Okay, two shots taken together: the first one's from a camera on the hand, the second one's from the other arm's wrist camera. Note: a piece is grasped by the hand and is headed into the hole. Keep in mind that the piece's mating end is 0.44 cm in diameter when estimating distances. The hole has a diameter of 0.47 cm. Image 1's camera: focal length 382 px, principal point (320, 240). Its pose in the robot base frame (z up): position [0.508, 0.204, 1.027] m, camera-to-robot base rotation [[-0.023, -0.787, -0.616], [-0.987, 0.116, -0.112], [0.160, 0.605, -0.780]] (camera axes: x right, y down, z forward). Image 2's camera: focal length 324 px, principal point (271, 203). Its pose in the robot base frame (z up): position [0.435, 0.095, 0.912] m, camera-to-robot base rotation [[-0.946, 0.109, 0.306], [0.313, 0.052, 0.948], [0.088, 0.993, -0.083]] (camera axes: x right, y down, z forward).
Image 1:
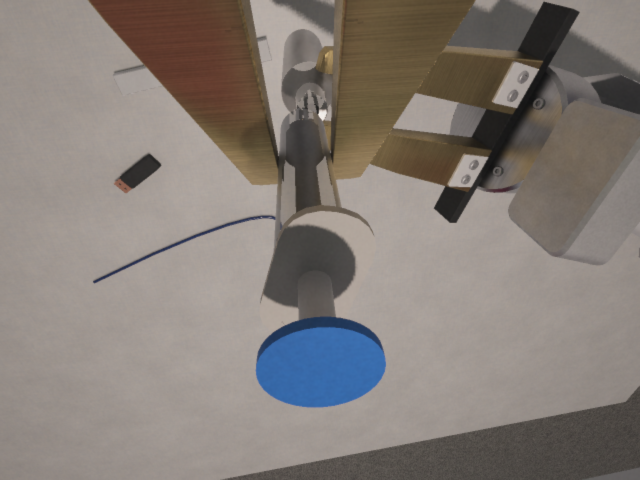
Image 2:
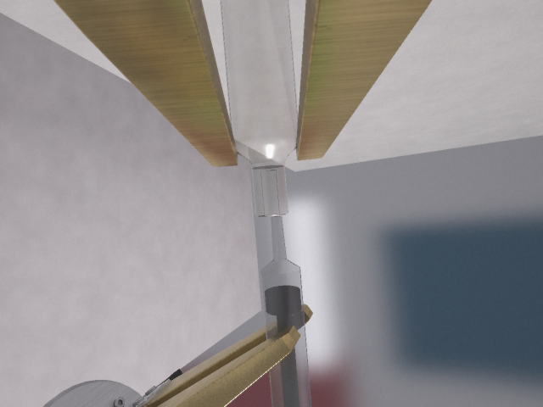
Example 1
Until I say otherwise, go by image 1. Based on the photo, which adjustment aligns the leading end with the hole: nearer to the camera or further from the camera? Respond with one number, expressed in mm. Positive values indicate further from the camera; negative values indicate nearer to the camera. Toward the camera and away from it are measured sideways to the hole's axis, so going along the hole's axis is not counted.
0
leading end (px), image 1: (301, 112)
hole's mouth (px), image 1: (312, 110)
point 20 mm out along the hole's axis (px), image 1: (315, 133)
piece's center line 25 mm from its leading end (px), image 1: (303, 142)
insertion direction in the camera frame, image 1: [-0.06, -0.58, 0.81]
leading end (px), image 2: (276, 216)
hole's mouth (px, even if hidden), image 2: (272, 215)
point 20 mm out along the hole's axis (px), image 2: (277, 280)
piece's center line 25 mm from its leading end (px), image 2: (282, 295)
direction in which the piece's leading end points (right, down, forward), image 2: [-0.08, -1.00, -0.02]
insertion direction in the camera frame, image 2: [-0.08, -1.00, -0.02]
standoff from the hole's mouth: 1 mm
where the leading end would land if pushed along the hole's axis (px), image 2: (276, 214)
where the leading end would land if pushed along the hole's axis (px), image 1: (301, 112)
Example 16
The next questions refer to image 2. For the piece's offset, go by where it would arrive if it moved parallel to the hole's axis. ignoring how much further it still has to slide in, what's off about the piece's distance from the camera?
it's too far
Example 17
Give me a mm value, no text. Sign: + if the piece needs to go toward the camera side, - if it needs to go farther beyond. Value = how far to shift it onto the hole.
3
